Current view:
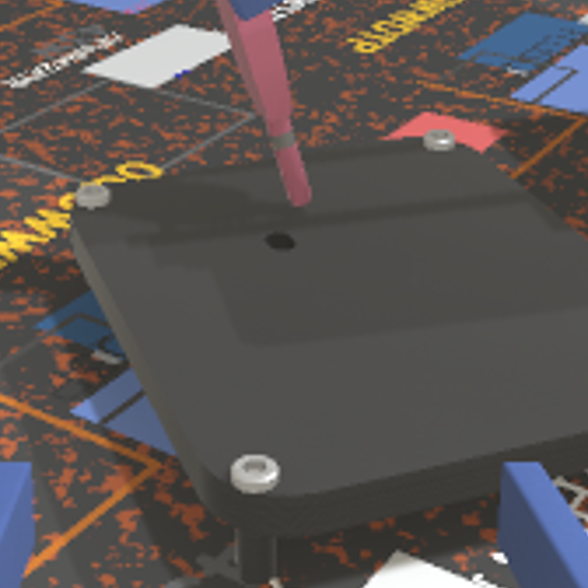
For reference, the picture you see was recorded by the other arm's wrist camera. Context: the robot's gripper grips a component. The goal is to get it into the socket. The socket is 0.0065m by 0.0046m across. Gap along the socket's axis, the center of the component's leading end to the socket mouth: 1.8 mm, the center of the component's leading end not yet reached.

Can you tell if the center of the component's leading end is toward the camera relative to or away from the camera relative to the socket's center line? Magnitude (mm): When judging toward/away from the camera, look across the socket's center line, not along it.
away, 11.2 mm
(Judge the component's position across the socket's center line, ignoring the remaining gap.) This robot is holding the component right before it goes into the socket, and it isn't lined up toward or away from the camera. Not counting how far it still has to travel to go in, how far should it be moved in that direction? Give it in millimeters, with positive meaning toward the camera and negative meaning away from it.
+11.2 mm
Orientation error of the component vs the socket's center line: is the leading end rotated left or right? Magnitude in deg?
right, 16.8°
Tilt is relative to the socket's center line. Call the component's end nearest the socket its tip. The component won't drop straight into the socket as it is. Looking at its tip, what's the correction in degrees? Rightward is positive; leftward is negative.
-16.8°
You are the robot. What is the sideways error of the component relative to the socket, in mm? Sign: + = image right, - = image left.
+3.6 mm
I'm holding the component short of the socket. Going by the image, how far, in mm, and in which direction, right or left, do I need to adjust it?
3.6 mm, left
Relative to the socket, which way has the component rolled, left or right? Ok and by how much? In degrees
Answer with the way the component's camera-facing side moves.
Hard to tell from this view: somewhere between 39.0° left and 11.0° right. I'd look again from closer, or from another side.
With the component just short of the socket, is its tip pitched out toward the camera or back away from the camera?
Out toward the camera
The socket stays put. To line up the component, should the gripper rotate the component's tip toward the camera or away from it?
Rotate the tip 10.1° away from the camera.
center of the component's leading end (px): (301, 202)
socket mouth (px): (280, 241)
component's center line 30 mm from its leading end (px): (250, 31)
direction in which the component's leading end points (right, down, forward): [0.30, 0.87, 0.38]
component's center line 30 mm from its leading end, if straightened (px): (303, 30)
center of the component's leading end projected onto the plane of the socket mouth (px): (301, 211)
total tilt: 19.5°
